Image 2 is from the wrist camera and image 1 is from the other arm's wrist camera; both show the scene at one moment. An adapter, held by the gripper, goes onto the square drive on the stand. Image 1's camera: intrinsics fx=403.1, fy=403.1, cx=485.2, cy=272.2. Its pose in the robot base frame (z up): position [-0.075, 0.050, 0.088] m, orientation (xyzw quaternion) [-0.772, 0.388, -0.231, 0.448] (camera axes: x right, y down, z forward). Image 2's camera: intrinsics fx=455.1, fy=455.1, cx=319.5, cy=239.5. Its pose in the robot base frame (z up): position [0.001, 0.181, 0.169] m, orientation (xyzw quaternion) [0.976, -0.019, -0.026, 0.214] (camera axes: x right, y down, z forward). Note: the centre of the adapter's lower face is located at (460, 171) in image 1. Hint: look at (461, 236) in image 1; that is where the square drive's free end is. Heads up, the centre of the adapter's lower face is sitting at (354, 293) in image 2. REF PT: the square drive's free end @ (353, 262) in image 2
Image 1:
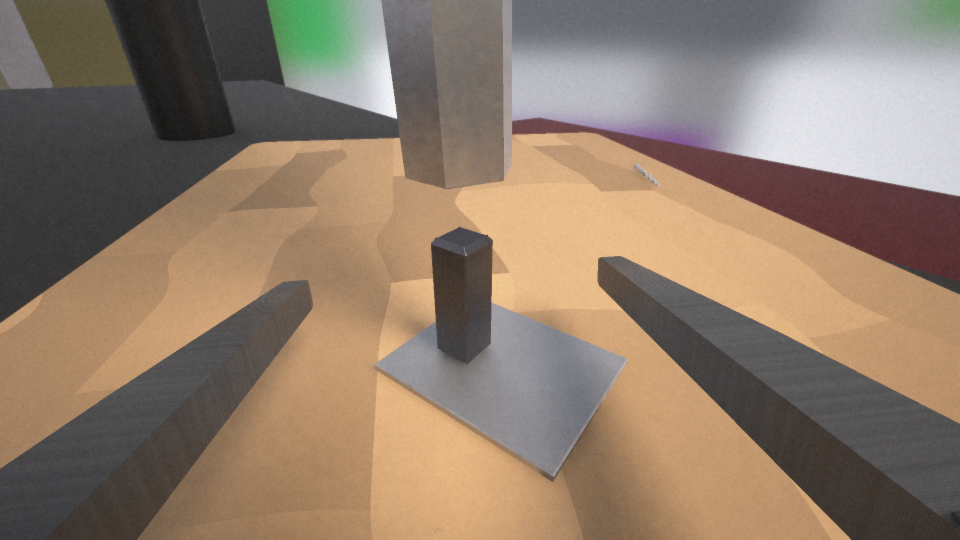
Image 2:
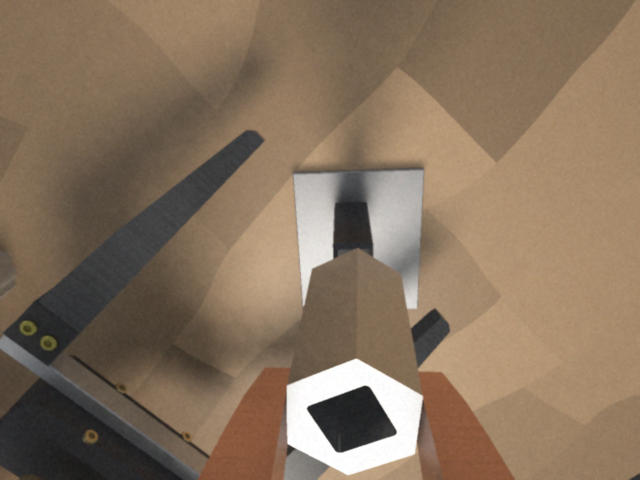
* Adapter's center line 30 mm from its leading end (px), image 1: (451, 33)
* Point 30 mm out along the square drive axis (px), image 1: (459, 120)
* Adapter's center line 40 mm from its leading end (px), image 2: (352, 394)
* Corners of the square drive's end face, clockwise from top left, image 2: (336, 248), (370, 247), (370, 277), (337, 278)
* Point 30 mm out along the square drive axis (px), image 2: (356, 317)
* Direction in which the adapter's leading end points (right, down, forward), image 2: [0.08, -0.40, 0.91]
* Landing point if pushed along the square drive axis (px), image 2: (353, 263)
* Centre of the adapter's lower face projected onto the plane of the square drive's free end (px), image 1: (462, 236)
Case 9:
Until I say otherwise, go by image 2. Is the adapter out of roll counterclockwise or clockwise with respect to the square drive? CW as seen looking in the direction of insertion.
Counterclockwise
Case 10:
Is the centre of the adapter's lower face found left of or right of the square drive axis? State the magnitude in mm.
Left, 0.1 mm
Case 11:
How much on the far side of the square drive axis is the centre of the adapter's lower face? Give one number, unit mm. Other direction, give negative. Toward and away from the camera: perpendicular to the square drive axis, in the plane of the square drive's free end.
0.1
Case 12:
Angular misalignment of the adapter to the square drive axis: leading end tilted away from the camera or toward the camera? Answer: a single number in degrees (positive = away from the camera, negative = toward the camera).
1
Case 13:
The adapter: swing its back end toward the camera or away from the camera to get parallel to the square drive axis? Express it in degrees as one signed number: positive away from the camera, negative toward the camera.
1
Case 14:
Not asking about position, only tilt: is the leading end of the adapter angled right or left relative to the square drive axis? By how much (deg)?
Right, 2 deg
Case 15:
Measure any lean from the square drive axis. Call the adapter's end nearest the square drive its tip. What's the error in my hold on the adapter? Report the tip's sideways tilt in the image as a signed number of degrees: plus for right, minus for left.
2°
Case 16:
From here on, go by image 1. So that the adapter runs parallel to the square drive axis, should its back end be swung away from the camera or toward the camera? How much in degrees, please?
Away, 1 deg
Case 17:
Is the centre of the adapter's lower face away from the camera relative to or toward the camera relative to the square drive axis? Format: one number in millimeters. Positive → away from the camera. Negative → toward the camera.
-0.1
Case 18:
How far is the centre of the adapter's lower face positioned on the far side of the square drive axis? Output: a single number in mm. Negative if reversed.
-0.1
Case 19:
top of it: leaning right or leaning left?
left
